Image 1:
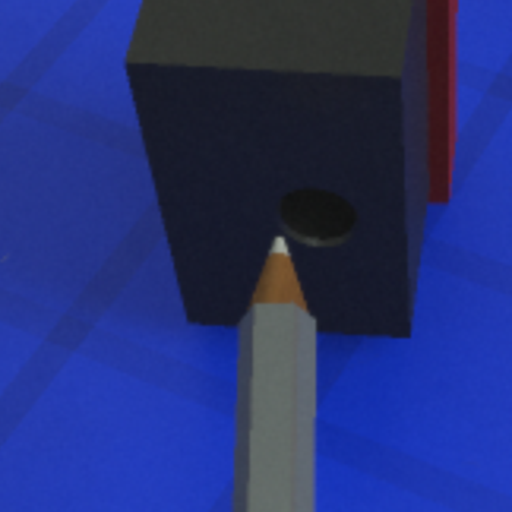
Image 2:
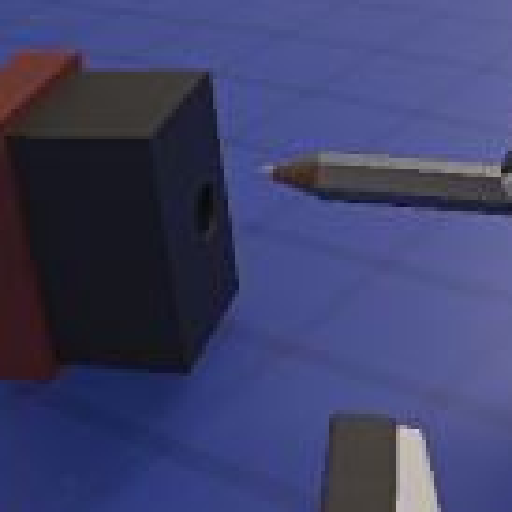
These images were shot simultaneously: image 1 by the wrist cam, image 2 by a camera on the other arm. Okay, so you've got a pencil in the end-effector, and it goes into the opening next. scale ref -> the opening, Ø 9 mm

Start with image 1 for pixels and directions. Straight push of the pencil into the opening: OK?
Not yet. Tilt the pencil's back end 8 deg to the left and 4 deg nearer to the camera, pivoting on its leading end. Shift the pencil 3.8 mm to the right and 8.4 mm further from the camera. Then guide it straight in.
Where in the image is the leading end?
(279, 238)
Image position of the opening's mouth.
(316, 218)
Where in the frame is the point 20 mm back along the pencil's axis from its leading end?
(275, 398)
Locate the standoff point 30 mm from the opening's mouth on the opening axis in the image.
(279, 427)
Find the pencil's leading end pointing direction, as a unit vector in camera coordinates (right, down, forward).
[-0.02, -0.89, 0.45]
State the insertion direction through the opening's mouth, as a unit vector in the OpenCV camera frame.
[0.10, -0.84, 0.53]
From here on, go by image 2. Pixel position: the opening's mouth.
(206, 210)
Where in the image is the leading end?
(257, 171)
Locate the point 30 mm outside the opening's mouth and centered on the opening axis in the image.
(370, 217)
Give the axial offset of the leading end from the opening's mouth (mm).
11.2
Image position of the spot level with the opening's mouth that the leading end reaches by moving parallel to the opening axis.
(196, 169)
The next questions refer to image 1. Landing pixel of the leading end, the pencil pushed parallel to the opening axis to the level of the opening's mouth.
(293, 163)
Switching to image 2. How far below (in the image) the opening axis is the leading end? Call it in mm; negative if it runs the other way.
-7.1
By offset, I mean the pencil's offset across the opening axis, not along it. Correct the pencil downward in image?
Yes
